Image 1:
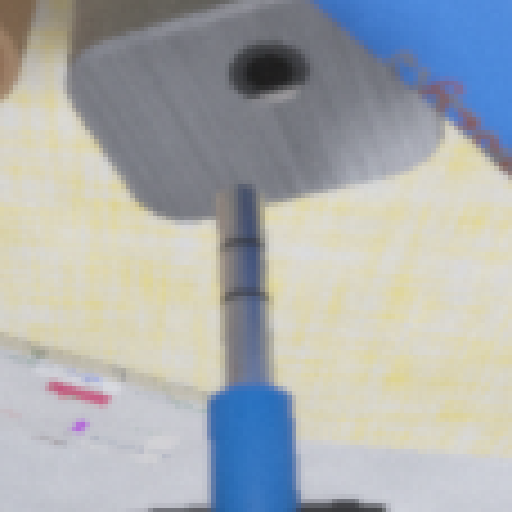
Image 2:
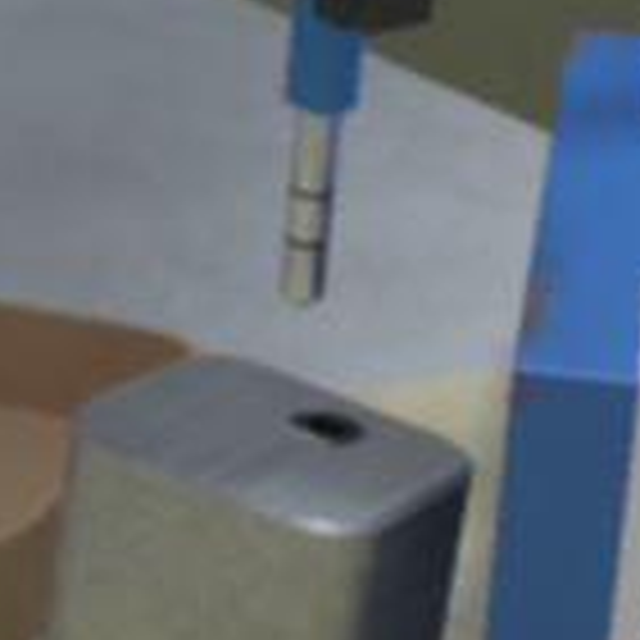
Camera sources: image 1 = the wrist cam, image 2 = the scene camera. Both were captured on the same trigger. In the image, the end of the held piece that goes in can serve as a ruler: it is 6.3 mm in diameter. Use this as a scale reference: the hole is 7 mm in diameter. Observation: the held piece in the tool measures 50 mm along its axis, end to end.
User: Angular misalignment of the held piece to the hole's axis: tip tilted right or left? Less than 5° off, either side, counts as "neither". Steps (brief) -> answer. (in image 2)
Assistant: Tip at (301, 298)
30 mm back along its center line: (320, 100)
If it were straight, that would be at (333, 97)
The difference has a component of 11.6 px left
At about 7.26 px/mm, that's 11.6 / 7.26 = 1.6 mm
Its back end leans asin(1.6 / 30) = 3° that way, so its tip points right
Final answer: neither

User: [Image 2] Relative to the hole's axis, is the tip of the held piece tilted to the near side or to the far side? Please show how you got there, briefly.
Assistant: Tip at (301, 298)
30 mm back along its center line: (320, 100)
If it were straight, that would be at (333, 97)
The difference has a component of 4.3 px to the near side
At about 2.24 px/mm, that's 4.3 / 2.24 = 1.9 mm
Its back end leans asin(1.9 / 30) = 4° that way, so its tip points to the far side
Final answer: far side

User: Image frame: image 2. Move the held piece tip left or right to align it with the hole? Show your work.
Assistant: Tip at (301, 298), hole at (326, 427)
Gap along the axis ≈ 18.6 mm
Pushed straight in, it lands at (282, 418)
Its miss has a component of 45.4 px left
Scale that way ≈ 6.97 px/mm
Offset = 45.4 / 6.97 = 6.5 mm
Final answer: right
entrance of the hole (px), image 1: (268, 72)
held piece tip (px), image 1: (239, 193)
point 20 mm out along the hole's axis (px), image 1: (277, 178)
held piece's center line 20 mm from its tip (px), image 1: (246, 327)
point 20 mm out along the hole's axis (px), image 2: (348, 298)
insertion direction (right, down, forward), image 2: [-0.14, 0.92, 0.37]
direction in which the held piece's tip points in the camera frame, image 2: [-0.09, 0.90, 0.43]
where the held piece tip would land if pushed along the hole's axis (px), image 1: (234, 95)
